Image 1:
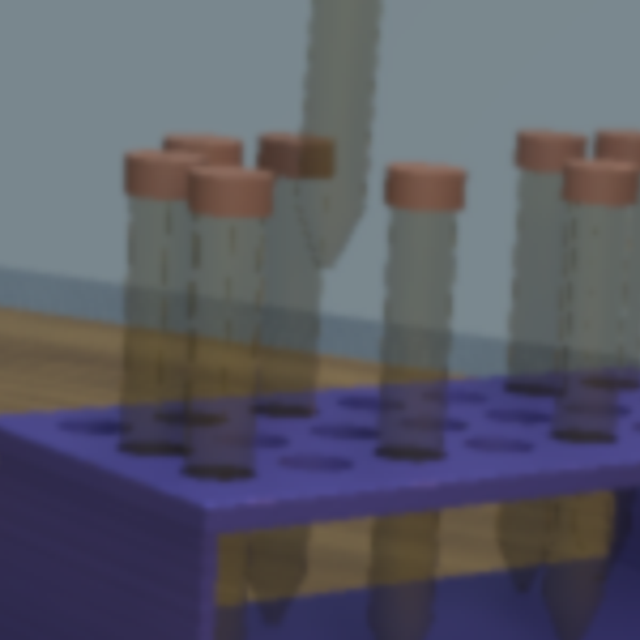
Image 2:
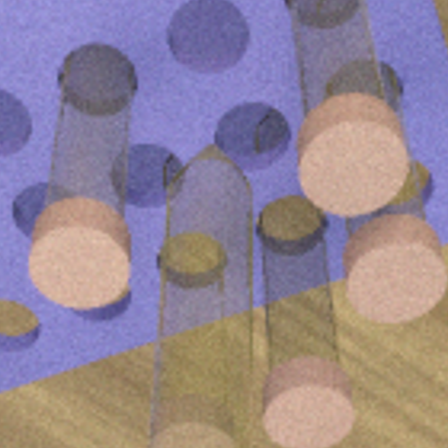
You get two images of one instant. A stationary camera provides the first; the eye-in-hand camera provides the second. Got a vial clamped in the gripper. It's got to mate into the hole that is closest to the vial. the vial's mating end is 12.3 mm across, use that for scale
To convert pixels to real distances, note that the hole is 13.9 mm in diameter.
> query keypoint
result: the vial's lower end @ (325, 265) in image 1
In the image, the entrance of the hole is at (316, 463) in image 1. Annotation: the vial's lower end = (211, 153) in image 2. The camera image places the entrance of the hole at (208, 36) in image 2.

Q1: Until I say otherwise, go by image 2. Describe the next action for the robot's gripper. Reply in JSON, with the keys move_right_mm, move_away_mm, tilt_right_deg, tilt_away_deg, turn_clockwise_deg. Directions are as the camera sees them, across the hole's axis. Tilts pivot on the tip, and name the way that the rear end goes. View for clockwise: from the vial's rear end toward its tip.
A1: {"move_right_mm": -0.2, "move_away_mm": 0.0, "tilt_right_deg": 2, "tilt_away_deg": -1, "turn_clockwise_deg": 0}
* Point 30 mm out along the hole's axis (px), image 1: (324, 301)
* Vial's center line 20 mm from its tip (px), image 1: (334, 155)
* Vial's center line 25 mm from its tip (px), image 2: (207, 255)
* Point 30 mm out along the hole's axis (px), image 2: (210, 130)
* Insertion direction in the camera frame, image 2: [0.00, -0.74, 0.67]
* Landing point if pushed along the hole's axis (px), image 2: (209, 35)
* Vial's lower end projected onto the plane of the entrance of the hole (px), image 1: (315, 463)
